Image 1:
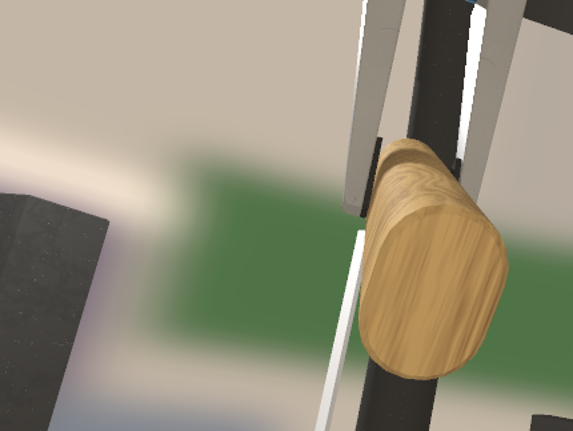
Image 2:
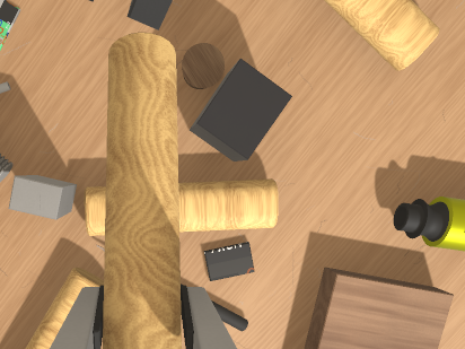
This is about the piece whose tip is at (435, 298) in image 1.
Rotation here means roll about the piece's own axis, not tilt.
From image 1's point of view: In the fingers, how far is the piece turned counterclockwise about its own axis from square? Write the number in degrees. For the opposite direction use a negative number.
-5
